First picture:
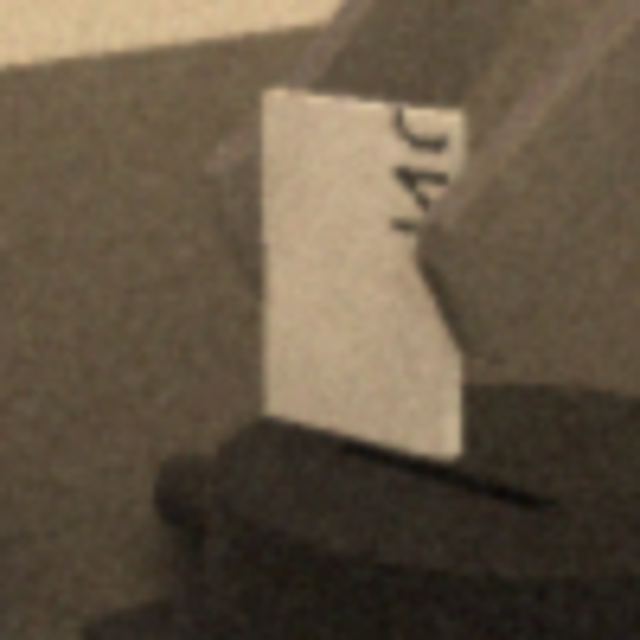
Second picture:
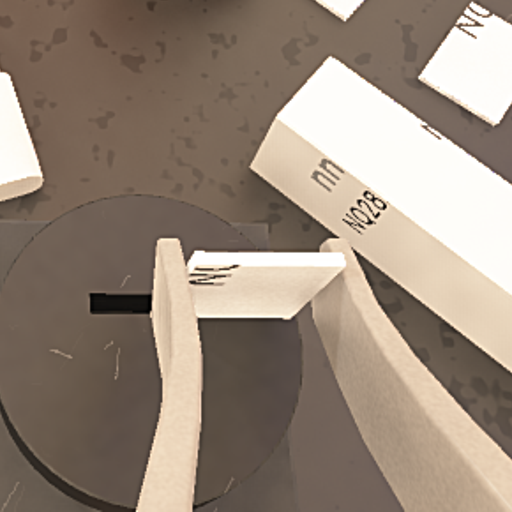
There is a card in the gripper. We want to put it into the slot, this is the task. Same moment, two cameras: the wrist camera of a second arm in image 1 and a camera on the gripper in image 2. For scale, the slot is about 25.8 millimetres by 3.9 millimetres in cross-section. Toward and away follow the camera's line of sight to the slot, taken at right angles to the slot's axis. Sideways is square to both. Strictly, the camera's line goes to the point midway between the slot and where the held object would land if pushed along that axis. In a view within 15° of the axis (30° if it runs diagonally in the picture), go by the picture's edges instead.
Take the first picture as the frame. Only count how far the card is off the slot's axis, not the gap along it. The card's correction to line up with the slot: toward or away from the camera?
Toward
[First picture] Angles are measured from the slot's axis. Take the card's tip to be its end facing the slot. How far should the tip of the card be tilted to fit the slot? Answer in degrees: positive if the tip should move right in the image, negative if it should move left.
-1.6°
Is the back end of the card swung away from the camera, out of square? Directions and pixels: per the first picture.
Yes
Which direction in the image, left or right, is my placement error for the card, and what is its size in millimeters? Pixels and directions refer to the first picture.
Left, 8.1 mm
